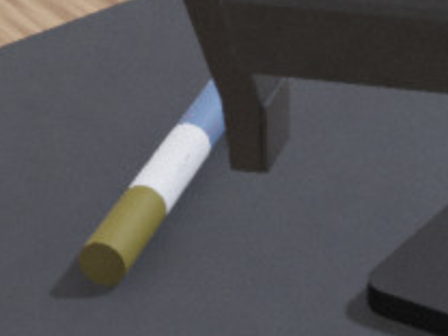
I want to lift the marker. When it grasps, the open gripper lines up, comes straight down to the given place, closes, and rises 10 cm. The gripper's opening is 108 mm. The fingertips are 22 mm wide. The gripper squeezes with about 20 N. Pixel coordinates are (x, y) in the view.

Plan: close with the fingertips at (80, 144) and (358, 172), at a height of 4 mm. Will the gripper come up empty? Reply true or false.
false
